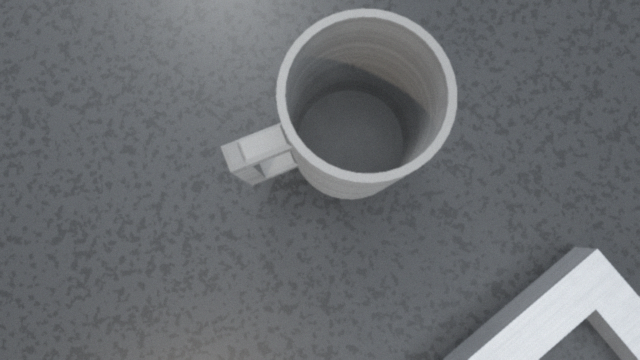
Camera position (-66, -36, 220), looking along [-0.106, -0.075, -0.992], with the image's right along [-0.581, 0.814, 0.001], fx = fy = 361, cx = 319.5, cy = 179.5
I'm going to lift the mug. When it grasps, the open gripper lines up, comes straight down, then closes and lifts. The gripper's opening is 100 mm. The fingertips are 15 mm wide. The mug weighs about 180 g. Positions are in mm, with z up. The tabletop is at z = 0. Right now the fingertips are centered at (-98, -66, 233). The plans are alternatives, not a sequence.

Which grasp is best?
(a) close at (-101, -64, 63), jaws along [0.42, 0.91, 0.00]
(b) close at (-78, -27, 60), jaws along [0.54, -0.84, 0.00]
(a)

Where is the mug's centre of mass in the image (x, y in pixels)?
(344, 130)

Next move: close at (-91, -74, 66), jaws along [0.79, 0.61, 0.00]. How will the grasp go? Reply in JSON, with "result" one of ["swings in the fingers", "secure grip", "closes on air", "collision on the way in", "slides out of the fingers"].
{"result": "secure grip"}

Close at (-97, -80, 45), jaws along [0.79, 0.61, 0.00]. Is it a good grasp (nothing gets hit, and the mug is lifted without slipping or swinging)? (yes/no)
yes

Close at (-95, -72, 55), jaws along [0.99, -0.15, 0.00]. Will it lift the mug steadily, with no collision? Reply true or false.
false

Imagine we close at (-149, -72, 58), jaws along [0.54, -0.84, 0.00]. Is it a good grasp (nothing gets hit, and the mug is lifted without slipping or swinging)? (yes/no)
no

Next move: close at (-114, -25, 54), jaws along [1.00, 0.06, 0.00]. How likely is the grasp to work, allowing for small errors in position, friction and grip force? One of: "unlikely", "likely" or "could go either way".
could go either way

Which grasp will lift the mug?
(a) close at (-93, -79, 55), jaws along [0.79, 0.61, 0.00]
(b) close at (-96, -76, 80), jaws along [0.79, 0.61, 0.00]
(a)

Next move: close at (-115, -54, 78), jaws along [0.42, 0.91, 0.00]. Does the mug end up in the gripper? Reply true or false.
true

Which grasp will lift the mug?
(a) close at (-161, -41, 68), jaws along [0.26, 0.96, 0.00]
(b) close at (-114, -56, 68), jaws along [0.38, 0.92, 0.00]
(b)
